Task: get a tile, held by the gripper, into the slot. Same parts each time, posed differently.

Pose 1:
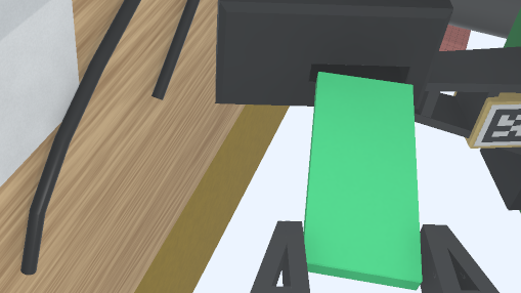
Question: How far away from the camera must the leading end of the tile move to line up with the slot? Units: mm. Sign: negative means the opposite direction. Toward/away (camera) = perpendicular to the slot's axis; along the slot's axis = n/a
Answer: 2.1
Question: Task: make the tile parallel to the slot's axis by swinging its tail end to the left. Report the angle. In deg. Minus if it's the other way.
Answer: -11
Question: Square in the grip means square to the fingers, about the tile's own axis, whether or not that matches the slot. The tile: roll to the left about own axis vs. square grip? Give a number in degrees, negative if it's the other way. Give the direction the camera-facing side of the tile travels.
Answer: 0
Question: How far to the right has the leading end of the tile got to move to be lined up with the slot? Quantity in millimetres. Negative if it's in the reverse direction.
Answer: -0.5
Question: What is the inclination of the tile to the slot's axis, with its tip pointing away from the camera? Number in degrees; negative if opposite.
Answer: -3
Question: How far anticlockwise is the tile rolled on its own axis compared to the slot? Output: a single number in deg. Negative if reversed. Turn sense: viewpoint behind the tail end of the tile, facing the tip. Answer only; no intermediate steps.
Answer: 0
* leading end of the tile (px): (363, 82)
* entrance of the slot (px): (359, 74)

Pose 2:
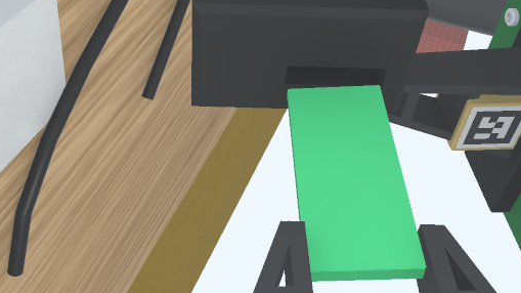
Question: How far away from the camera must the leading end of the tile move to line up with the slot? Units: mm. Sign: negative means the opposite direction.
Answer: -1.6
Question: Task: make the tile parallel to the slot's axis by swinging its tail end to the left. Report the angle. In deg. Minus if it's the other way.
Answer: 0
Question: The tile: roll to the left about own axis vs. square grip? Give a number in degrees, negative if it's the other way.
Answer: 6
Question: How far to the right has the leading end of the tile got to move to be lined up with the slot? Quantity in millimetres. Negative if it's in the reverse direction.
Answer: 1.1
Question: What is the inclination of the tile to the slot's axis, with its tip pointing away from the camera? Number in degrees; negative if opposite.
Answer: 0
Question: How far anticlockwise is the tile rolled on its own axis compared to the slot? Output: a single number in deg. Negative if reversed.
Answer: 6
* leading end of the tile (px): (332, 92)
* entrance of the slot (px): (335, 77)

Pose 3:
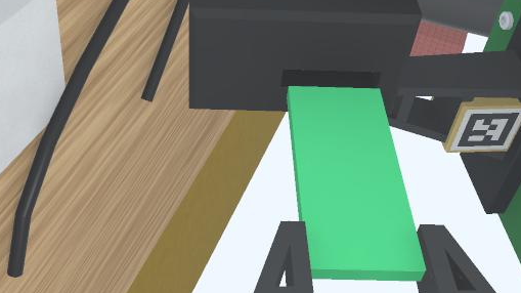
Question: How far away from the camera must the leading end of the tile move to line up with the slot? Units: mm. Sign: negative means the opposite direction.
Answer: 0.0
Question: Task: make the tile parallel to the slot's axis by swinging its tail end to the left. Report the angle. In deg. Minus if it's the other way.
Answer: 0
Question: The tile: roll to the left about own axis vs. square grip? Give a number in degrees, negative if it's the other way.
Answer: 0
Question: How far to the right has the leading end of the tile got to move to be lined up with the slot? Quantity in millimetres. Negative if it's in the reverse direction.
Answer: 0.0
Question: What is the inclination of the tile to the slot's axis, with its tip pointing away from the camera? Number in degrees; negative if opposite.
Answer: 0
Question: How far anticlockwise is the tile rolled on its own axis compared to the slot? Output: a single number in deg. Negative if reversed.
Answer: 0
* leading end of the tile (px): (332, 92)
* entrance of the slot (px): (330, 80)

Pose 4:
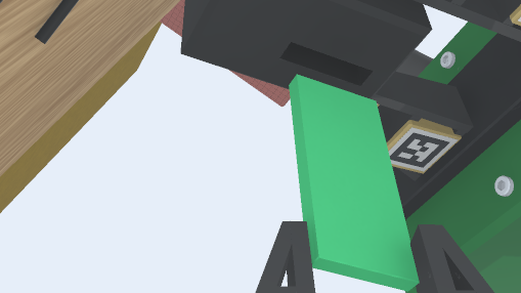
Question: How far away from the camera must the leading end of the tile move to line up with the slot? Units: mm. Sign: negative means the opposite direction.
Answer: 0.7
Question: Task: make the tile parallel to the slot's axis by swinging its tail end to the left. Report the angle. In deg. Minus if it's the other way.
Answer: 0
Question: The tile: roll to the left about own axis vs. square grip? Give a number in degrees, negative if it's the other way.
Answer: -22
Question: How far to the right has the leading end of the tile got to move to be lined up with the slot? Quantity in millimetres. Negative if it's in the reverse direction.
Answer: -0.3
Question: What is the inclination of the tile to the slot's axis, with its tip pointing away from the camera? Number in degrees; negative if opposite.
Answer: 1
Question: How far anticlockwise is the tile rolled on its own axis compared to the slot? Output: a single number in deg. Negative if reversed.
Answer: 0
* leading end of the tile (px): (332, 92)
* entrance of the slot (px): (326, 65)

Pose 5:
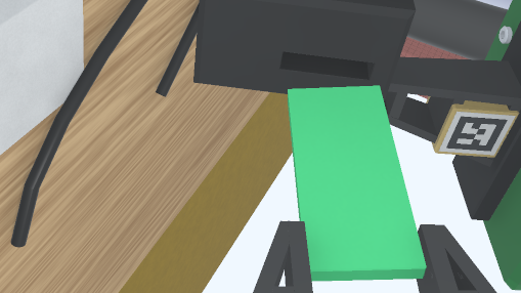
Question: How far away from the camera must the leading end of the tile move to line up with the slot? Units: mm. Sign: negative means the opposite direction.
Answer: 3.7
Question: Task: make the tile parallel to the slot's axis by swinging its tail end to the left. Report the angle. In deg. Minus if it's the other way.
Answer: 5
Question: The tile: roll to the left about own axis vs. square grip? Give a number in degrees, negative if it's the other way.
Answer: 5
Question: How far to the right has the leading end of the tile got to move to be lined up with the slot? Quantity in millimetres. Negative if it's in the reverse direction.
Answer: -1.0
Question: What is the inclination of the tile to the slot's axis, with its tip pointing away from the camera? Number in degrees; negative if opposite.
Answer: -3
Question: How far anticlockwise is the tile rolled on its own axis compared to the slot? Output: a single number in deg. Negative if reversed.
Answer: 8
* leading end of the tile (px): (332, 92)
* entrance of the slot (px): (326, 66)

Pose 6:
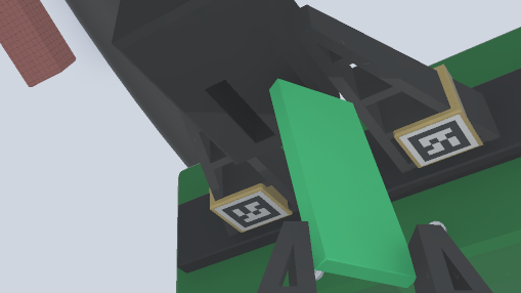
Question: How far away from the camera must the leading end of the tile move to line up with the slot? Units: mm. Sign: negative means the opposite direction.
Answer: 4.9
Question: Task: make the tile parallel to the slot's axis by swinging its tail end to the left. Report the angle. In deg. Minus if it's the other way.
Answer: 7
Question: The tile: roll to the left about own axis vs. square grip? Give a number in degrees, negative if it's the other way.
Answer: -26
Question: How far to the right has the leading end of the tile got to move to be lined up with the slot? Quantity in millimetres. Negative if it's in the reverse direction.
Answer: -14.9
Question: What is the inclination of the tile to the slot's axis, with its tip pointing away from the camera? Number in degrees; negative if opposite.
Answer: 1
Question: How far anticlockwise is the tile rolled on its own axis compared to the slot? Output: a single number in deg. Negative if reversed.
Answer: 28
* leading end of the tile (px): (311, 95)
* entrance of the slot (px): (241, 113)

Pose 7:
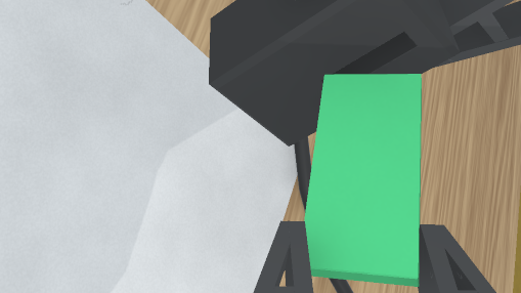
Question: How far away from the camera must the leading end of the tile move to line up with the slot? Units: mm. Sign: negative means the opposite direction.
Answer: 2.1
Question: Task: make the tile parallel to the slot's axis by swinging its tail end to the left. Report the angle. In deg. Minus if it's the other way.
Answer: -14
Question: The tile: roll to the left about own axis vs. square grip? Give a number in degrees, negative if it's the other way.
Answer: 18
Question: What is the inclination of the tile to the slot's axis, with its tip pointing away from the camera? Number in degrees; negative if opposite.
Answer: -4
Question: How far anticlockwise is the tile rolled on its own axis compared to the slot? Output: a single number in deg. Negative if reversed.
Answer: -27
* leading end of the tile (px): (372, 78)
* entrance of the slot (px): (368, 64)

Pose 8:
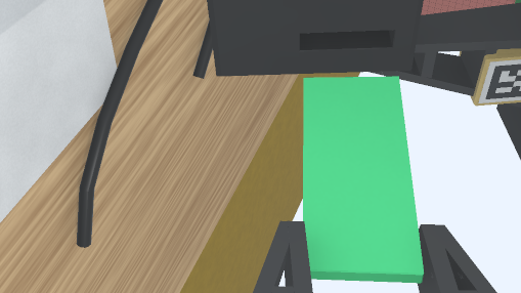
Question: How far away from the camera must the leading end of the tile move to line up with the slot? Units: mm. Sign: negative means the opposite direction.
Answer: 1.8
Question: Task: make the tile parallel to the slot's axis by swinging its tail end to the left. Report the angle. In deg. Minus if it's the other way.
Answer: -4
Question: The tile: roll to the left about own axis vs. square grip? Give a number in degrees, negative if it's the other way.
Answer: 9
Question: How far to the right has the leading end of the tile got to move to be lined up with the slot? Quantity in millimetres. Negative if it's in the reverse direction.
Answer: 0.5
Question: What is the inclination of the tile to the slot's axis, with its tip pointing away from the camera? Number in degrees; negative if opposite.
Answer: -3
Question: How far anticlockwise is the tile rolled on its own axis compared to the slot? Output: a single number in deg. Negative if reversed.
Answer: 2
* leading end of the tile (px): (350, 81)
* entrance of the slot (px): (346, 40)
